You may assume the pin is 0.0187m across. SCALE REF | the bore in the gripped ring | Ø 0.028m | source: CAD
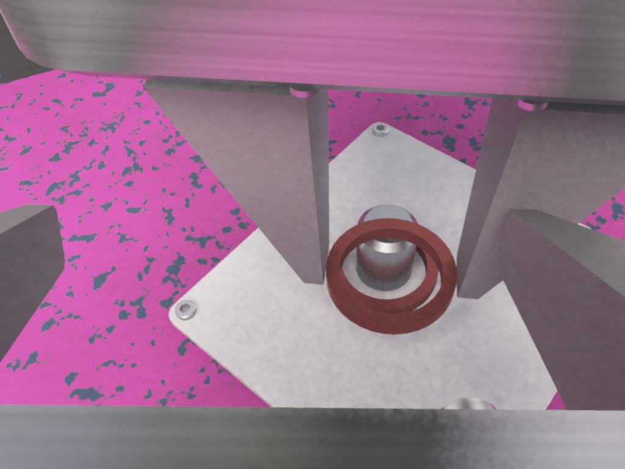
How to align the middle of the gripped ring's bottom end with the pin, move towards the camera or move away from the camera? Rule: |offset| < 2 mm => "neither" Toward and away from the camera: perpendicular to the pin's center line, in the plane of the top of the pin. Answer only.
Away
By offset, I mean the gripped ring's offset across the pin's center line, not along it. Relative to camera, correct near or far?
Far
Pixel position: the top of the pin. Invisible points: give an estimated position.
[388, 223]
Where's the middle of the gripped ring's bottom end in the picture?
[389, 278]
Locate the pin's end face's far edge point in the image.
[390, 205]
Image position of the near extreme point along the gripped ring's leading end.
[384, 334]
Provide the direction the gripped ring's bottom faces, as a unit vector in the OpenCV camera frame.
[0.04, 0.61, 0.79]
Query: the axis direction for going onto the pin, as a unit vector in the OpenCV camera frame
[0.04, 0.60, 0.80]
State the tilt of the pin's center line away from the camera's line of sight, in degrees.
38
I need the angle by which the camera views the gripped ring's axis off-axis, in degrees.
34
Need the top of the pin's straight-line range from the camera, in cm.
18.1 cm
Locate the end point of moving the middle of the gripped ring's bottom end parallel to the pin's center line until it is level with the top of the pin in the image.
[389, 282]
